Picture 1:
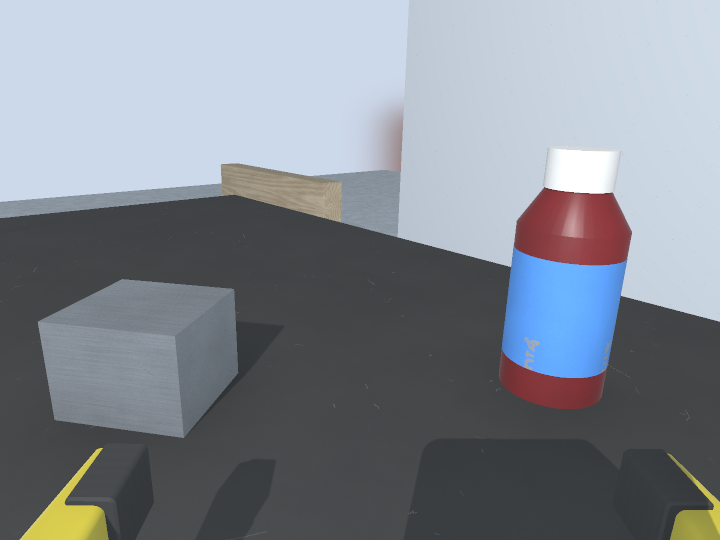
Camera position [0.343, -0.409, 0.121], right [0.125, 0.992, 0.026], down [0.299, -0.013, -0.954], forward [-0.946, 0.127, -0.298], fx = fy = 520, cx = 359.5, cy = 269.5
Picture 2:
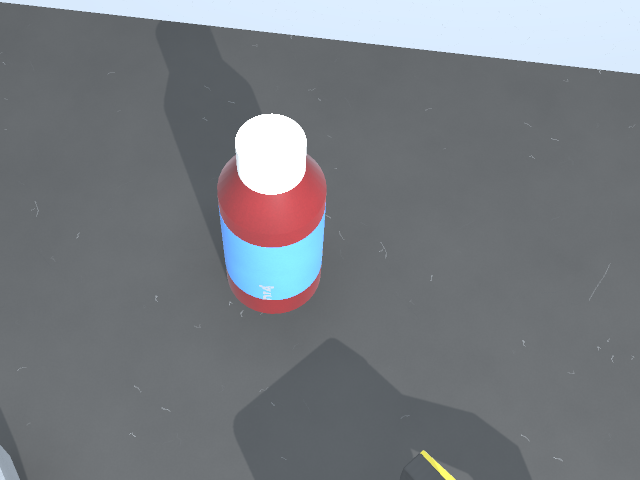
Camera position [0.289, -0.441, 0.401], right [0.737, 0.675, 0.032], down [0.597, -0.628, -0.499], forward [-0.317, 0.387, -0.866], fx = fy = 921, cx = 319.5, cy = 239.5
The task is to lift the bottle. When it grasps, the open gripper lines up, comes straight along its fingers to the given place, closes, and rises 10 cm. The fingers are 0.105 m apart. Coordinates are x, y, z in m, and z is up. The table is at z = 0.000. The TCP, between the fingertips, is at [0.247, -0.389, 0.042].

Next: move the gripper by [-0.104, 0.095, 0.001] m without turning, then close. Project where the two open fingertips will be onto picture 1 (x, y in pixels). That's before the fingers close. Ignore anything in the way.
[440, 299] and [678, 303]

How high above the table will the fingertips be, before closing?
0.043 m

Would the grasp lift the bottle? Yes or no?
Yes
